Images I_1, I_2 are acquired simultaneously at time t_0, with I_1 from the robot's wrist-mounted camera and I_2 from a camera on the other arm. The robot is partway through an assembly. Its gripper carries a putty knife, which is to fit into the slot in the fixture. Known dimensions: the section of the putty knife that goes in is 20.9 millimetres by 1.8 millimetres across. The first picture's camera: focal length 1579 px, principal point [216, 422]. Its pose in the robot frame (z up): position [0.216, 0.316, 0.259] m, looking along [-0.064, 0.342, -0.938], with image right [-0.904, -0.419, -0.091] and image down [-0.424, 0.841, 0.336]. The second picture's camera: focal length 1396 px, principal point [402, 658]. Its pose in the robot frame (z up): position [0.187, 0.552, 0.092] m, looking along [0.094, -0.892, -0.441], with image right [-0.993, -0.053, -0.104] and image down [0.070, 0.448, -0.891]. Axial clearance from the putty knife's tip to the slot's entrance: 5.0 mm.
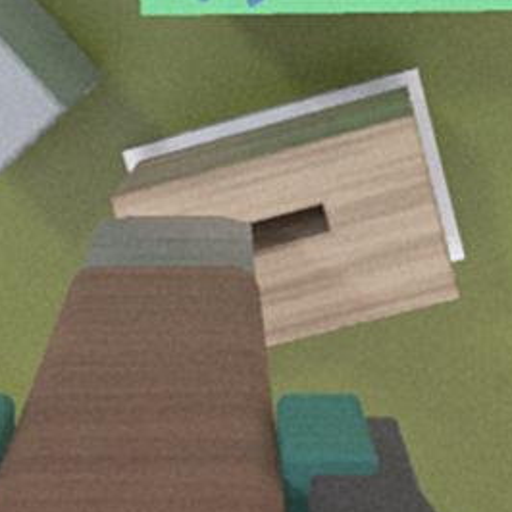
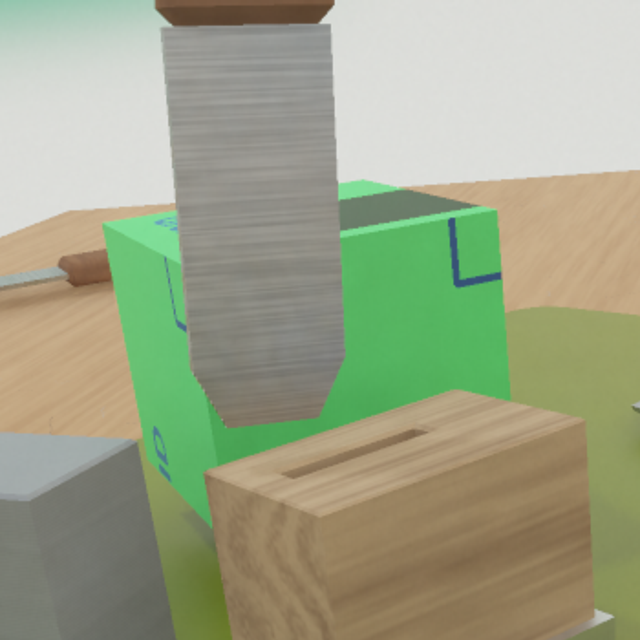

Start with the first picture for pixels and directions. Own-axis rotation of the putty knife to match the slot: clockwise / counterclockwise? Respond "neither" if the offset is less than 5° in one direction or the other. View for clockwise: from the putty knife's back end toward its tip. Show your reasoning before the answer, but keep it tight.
Across its tip, its midline runs from [130, 218] to [220, 218]
Matched to the slot, that would run from [132, 230] to [218, 205]
So it's rolled about 16° clockwise
So: Counterclockwise
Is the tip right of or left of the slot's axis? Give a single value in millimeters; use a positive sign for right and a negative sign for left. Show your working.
Tip at [175, 218], slot at [248, 239]
Gap along the axis ≈ 5.0 mm
Pushed straight in, it lands at [179, 210]
Its miss has a component of 69.0 px left
Scale that way ≈ 6.86 px/mm
Offset = 69.0 / 6.86 = 10.1 mm
So: -10.1
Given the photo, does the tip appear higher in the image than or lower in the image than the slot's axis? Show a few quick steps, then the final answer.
Tip at [175, 218], slot at [248, 239]
Gap along the axis ≈ 5.0 mm
Pushed straight in, it lands at [179, 210]
Its miss has a component of 26.7 px up in the image
Scale that way ≈ 6.78 px/mm
Offset = 26.7 / 6.78 = 3.9 mm
So: Higher
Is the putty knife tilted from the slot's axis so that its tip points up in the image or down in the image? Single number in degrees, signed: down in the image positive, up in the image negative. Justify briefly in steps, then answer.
Tip at [175, 218]
50 mm back along its center line: [164, 304]
If it were straight, that would be at [124, 313]
The difference has a component of 9.9 px up in the image
At about 8.61 px/mm, that's 9.9 / 8.61 = 1.1 mm
Its back end leans asin(1.1 / 50) = 1° that way, so its tip points down in the image
So: 1
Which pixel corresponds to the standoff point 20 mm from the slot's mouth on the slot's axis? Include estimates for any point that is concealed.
[237, 273]
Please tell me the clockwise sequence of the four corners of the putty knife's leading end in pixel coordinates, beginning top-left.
[130, 215], [220, 215], [220, 221], [130, 221]
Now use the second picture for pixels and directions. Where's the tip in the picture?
[272, 422]
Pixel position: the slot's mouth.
[356, 449]
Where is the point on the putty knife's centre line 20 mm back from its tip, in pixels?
[262, 269]
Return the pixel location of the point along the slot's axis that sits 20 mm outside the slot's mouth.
[338, 301]
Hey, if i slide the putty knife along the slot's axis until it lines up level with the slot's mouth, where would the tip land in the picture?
[278, 457]
